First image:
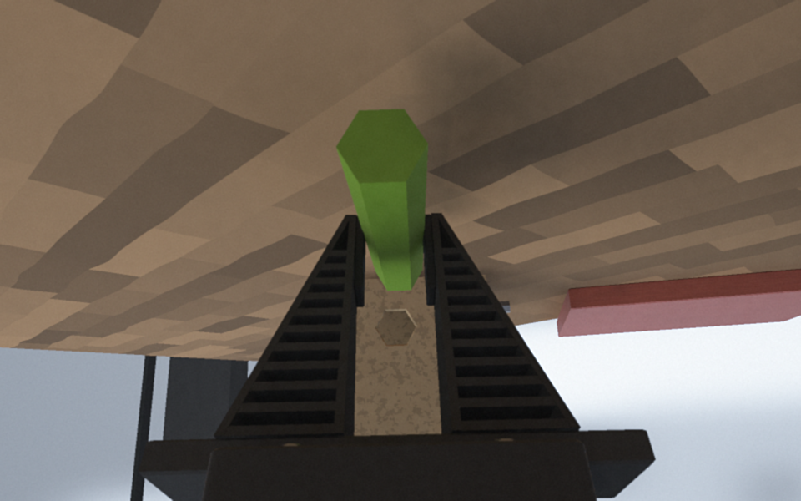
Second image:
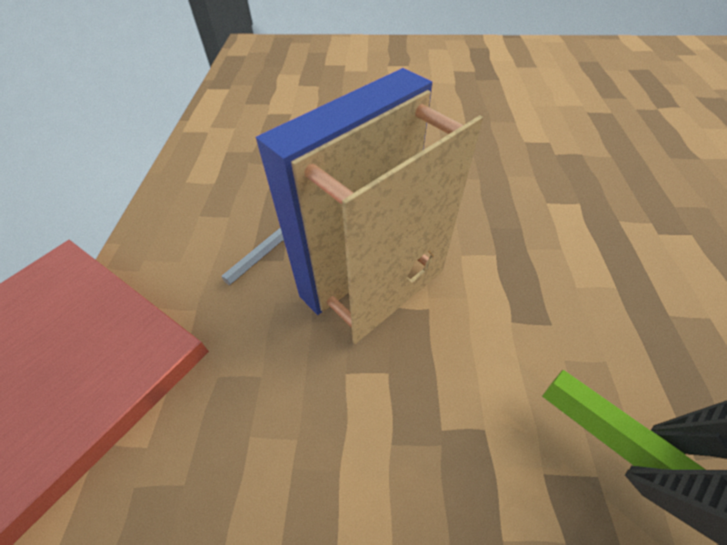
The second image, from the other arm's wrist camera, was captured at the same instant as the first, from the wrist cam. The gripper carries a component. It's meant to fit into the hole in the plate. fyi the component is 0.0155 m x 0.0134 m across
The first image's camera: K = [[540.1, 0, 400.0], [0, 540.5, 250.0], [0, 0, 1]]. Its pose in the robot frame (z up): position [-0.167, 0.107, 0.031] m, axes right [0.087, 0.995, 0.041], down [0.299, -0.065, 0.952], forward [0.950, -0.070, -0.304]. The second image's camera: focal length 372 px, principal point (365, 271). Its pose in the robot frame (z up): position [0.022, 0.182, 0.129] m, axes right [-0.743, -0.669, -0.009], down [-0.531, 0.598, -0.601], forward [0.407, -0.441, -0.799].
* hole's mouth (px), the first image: (396, 327)
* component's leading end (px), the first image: (398, 270)
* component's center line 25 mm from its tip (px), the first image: (396, 249)
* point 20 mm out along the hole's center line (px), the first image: (396, 319)
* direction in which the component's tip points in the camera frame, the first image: [0.03, 0.27, 0.96]
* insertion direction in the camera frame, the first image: [0.00, 0.30, 0.95]
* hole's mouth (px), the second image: (420, 266)
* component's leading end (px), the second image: (552, 383)
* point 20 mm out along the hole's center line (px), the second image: (453, 292)
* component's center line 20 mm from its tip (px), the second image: (602, 419)
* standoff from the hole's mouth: 72.5 mm
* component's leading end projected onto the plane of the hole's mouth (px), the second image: (417, 276)
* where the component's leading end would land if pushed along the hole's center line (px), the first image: (398, 313)

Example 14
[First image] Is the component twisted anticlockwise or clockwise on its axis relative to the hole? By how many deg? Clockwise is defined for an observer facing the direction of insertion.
1° clockwise

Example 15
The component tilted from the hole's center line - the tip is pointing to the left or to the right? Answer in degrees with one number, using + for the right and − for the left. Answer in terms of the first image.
+2

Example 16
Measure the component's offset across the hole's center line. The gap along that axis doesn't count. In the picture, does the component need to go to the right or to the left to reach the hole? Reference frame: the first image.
It needs to go to the left.

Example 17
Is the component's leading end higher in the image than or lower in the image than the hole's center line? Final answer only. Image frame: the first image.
higher

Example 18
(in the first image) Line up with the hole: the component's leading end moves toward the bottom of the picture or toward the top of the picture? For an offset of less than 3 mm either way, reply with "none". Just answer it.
down

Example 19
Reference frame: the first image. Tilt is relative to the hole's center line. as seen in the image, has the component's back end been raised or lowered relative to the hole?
it's been lowered.
